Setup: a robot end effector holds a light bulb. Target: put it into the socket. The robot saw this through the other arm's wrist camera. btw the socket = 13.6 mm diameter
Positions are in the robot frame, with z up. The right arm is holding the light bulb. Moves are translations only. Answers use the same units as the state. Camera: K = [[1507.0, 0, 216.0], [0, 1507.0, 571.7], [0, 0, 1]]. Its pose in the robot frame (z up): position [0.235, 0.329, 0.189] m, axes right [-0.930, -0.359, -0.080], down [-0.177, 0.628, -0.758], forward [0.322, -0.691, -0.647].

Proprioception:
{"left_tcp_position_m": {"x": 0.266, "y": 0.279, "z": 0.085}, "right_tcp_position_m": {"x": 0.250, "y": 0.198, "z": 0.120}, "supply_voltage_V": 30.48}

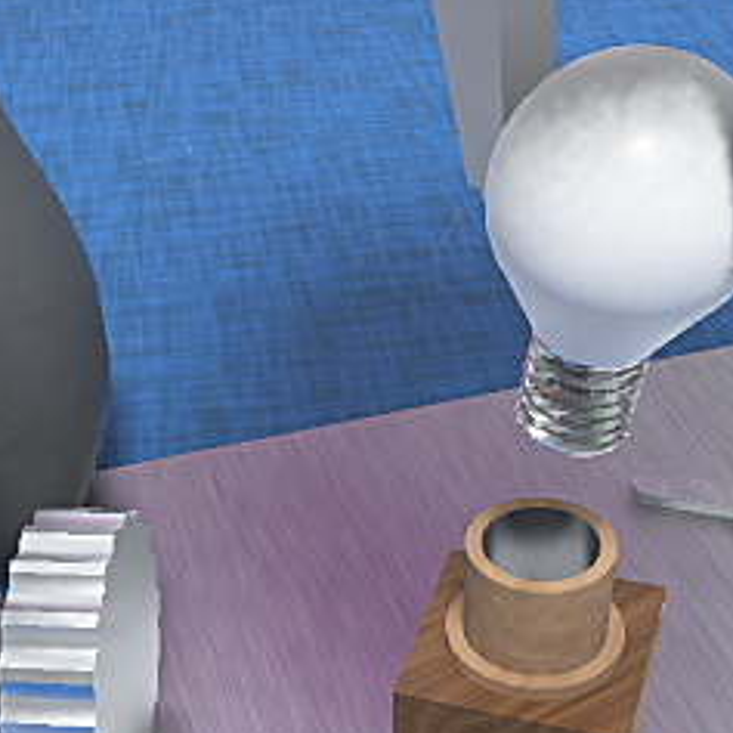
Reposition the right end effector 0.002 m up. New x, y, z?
{"x": 0.250, "y": 0.198, "z": 0.122}

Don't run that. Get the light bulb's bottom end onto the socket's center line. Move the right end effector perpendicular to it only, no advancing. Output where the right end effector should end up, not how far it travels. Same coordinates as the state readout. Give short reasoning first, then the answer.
Now at {"x": 0.250, "y": 0.198, "z": 0.120}
Move by {"x": 0.003, "y": -0.003, "z": 0.000}
x: 0.250 + 0.003 = 0.253
y: 0.198 - 0.003 = 0.195
z: 0.120 + 0.000 = 0.120
So: {"x": 0.253, "y": 0.195, "z": 0.120}
